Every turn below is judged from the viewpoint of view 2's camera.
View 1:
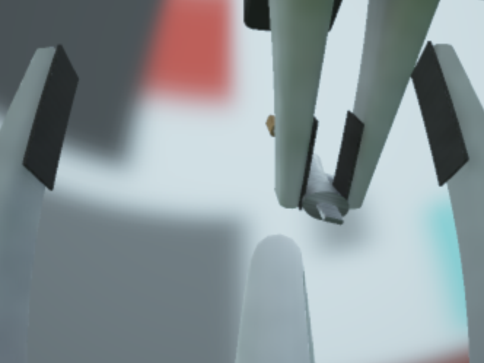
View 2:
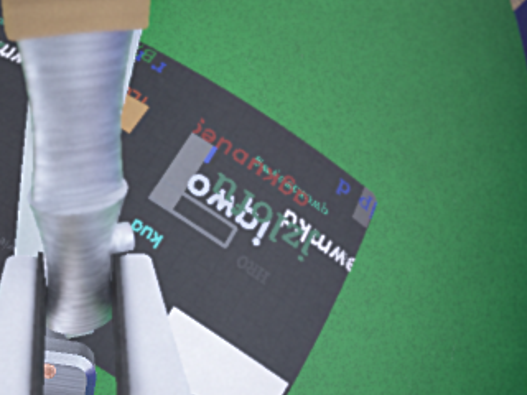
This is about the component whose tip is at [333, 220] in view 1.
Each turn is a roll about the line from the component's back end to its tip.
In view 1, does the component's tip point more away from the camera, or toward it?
toward
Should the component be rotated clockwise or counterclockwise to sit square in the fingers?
clockwise
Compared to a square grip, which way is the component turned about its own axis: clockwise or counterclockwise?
counterclockwise
